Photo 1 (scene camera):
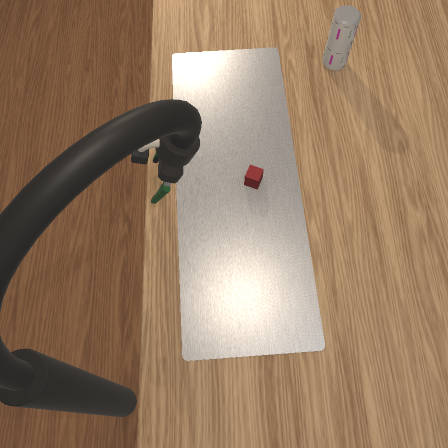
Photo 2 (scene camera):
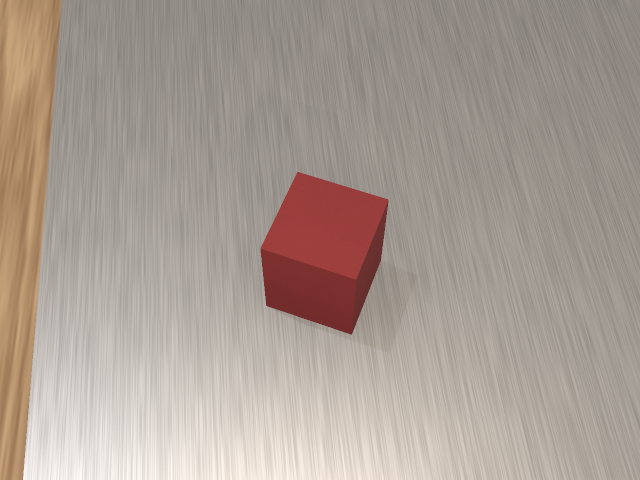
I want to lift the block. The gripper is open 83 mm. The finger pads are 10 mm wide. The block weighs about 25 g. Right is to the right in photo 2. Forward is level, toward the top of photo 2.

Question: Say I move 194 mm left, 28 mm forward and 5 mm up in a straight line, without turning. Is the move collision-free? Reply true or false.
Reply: false
